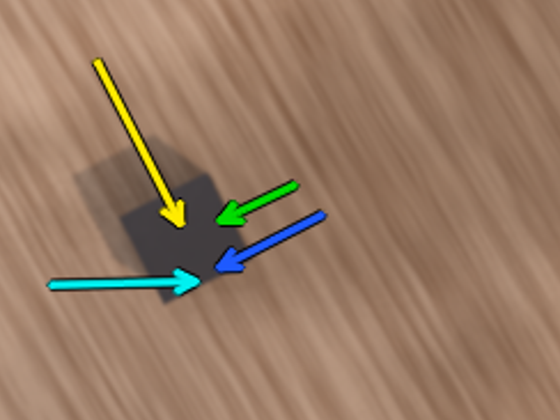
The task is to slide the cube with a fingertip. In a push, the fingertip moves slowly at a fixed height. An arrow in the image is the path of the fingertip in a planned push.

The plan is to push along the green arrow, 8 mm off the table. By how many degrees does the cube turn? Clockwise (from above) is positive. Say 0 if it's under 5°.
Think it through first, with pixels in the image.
The push goes from (294, 185) to (221, 220).
In the image, it goes mostly left.
The center of mass is at (188, 237).
The push's line passes through the center of mass.
Pushing left, through the center of mass, slides it with almost no turn.
Answer: 0
